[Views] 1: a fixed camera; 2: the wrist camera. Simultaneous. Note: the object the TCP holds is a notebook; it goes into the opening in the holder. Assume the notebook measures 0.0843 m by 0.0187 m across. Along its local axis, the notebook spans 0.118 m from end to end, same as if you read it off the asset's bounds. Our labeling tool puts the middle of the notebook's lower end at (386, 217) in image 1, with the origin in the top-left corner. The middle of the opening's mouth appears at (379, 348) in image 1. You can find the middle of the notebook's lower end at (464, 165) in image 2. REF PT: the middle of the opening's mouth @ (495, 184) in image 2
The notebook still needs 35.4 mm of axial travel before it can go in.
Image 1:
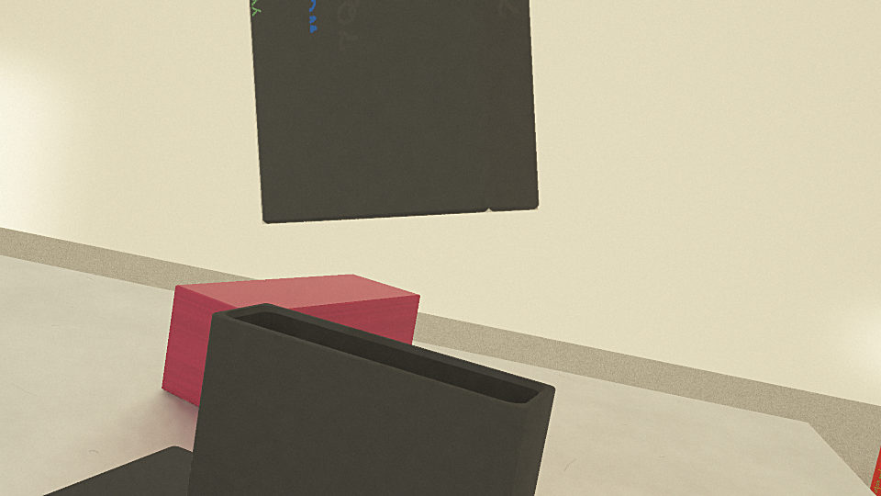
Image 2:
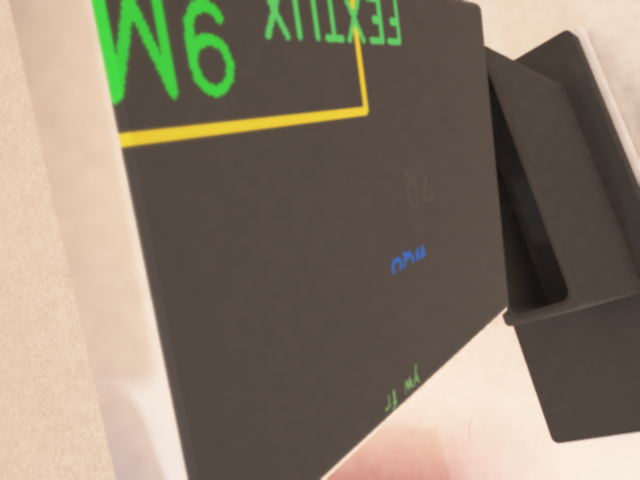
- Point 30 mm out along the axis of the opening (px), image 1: (398, 237)
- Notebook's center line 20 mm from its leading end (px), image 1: (381, 137)
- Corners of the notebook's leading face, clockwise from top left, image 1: (262, 224), (491, 212), (540, 209), (311, 221)
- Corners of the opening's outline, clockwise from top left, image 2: (432, 85), (480, 55), (569, 299), (511, 316)
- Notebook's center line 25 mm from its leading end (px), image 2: (424, 178)
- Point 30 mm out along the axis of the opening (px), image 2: (450, 177)
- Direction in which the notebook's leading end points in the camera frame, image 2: [0.58, -0.23, 0.78]
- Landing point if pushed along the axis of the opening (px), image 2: (517, 175)
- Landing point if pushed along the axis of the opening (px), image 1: (363, 353)
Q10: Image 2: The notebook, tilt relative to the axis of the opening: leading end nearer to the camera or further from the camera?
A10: Further
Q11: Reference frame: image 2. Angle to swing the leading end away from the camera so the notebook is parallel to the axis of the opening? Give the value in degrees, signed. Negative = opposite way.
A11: -8
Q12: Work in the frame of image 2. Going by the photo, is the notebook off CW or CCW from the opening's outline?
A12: It's off 20° CW.
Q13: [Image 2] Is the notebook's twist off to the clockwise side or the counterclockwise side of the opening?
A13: clockwise
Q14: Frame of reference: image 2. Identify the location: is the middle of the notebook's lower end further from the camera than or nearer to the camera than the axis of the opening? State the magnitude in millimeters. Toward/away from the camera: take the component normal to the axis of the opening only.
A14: 6.8 mm nearer
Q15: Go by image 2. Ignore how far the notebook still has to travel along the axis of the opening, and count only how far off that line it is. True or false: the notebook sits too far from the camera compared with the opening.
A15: False
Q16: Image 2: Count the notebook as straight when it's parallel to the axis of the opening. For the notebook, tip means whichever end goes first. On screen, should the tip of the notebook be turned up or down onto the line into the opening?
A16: down
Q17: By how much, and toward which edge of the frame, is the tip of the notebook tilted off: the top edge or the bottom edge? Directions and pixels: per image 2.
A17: 12° toward the top edge
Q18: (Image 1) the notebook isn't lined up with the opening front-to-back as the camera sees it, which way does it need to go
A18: back, away from the camera
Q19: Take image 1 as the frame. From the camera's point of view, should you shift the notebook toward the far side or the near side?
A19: The far side
